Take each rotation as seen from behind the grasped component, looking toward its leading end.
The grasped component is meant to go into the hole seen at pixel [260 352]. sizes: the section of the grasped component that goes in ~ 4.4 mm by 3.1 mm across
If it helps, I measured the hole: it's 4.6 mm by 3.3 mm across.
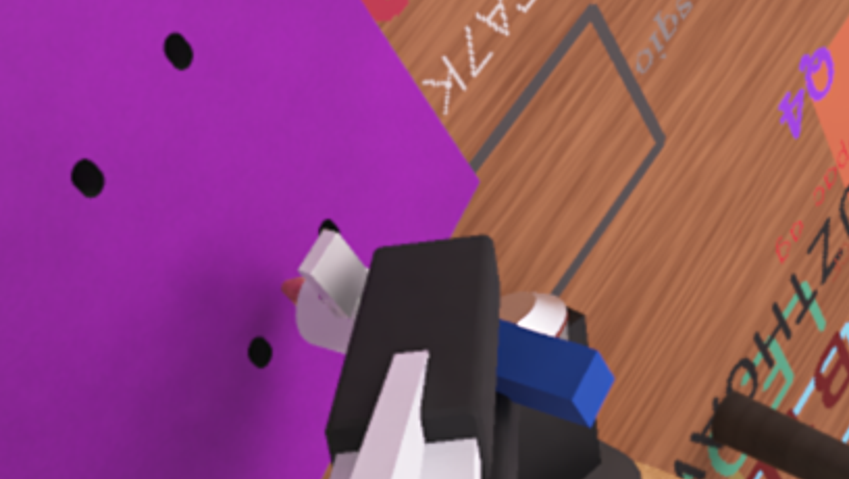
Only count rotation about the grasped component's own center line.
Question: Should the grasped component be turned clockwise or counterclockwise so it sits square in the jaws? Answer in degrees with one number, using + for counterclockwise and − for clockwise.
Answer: -32

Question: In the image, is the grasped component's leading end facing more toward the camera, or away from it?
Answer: Away
